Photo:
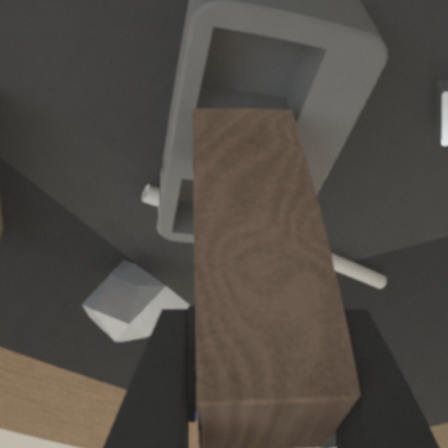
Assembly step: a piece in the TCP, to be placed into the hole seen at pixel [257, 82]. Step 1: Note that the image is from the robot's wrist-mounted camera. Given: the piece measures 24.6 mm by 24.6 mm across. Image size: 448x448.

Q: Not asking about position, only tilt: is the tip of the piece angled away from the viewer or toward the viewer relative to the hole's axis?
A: Away
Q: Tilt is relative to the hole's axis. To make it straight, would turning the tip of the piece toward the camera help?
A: Yes
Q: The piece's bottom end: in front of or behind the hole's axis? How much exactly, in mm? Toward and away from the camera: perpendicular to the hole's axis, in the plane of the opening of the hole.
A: Behind, 19 mm
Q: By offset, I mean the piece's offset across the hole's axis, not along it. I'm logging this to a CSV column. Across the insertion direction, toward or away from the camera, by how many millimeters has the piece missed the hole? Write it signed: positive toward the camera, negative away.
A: -19
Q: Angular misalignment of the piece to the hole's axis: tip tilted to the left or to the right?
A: Left
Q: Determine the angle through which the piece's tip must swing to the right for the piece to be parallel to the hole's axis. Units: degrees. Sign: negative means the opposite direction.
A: 2
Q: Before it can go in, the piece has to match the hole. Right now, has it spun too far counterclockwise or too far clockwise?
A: counterclockwise
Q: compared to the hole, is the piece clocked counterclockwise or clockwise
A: counterclockwise
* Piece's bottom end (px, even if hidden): (240, 146)
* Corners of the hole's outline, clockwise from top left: (213, 26), (326, 49), (293, 130), (194, 115)
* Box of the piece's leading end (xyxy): [194, 109, 288, 179]
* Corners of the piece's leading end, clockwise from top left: (194, 109), (288, 110), (279, 179), (196, 179)
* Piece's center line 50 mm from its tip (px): (258, 300)
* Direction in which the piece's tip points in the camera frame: [-0.03, -0.86, 0.52]
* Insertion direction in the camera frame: [0.00, -0.90, 0.43]
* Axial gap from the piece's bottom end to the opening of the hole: 3 mm
